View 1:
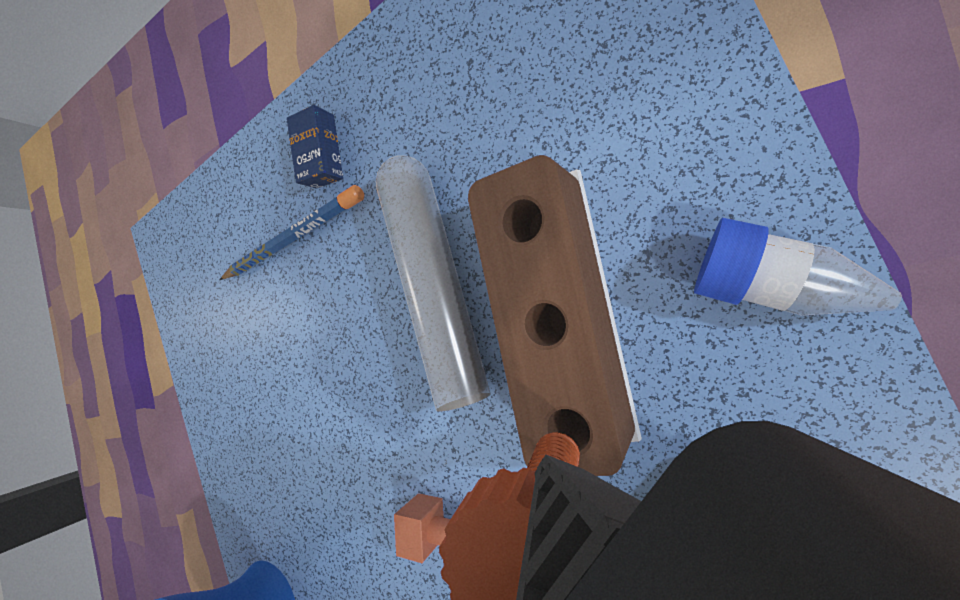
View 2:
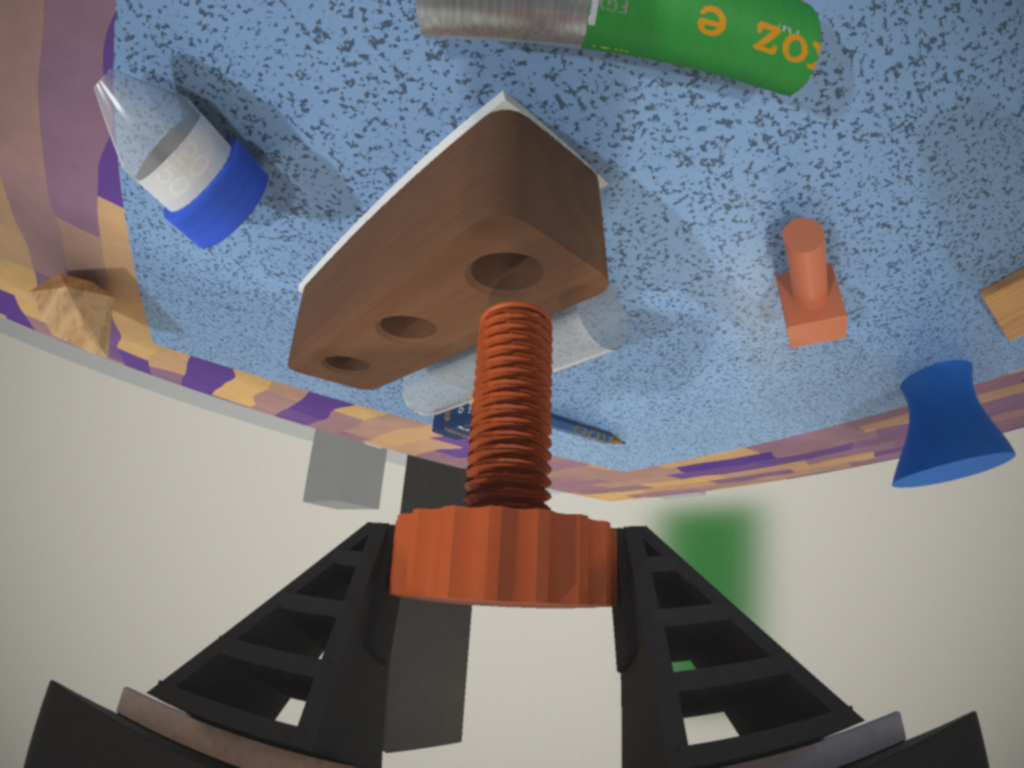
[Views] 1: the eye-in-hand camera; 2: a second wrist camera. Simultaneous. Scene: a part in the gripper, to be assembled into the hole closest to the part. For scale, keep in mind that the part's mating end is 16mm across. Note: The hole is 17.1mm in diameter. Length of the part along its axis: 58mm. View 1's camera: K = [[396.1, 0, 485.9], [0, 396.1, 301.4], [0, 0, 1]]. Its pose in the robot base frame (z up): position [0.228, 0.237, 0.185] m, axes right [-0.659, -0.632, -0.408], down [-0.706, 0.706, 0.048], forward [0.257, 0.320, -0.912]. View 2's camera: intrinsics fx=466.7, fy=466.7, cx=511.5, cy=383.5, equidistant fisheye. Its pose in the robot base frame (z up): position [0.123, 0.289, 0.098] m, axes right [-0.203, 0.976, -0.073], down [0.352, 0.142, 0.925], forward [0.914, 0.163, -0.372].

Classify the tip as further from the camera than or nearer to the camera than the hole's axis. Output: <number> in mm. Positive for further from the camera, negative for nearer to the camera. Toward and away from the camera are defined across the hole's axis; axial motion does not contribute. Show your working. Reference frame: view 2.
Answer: View 2: tip at (516, 321), hole at (507, 276)
View 1: tip at (557, 452), hole at (567, 431)
Let g be the gap along the axis, d the offset away from view 2's camera, and s the offset to the right in view 2
s ≈ 2.3 mm
In view 2 it looks 9.6 mm out along the axis: 0.85 g + 0.53 d - 0.01 s = 9.6
In view 1 it looks 2.1 mm across the axis (right is positive): -1.0 d + 0.04 s = 2.1
Solving: g = 12.6 mm, d = -2.0 mm
Final answer: -2.0
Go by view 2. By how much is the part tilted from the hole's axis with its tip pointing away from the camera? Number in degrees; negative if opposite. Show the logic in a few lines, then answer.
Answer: If it were straight, the part would be seen about 63° from end-on
It's seen about 54° from end-on
Its tail end leans 63 - 54 = 9° nearer to the camera, so its tip points further from the camera
Final answer: +9
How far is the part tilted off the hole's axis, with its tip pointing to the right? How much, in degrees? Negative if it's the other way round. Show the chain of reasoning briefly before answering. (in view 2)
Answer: Tip at (516, 321)
50 mm back along its center line: (504, 560)
If it were straight, that would be at (511, 562)
The difference has a component of 7.3 px to the left
At about 5.54 px/mm, that's 7.3 / 5.54 = 1.3 mm
Its tail end leans asin(1.3 / 50) = 1° that way, so its tip points to the right
Final answer: +1
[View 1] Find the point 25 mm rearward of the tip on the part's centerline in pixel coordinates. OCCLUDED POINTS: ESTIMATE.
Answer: (544, 493)
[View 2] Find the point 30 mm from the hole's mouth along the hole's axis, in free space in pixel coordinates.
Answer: (503, 401)
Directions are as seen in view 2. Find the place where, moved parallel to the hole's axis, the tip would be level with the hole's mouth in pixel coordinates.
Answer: (517, 272)
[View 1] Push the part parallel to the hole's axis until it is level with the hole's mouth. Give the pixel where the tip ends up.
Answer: (568, 439)
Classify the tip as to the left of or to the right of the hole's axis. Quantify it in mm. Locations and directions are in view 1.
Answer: 0.4 mm right
